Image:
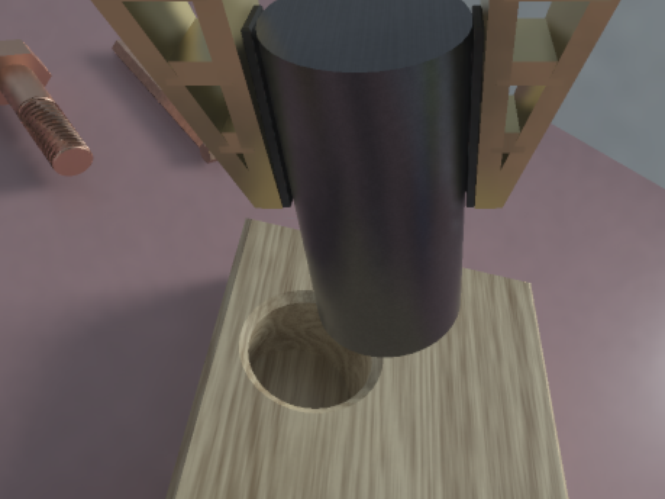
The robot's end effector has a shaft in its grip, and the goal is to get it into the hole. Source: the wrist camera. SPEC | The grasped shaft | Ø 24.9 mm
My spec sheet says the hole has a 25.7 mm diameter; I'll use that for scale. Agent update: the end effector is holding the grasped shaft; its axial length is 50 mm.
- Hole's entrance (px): [314, 347]
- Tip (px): [389, 298]
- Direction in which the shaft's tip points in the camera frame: [0.00, 0.71, 0.71]

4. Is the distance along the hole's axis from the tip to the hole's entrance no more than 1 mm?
No
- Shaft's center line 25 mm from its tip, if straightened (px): [438, 194]
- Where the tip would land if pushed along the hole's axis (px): [352, 375]

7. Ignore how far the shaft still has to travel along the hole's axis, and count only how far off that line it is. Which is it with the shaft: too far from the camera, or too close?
Too close to the camera, 3.0 mm.

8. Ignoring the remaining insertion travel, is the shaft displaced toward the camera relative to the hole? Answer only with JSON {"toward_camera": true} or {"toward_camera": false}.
{"toward_camera": true}

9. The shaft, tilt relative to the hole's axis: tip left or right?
Right
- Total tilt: 20°
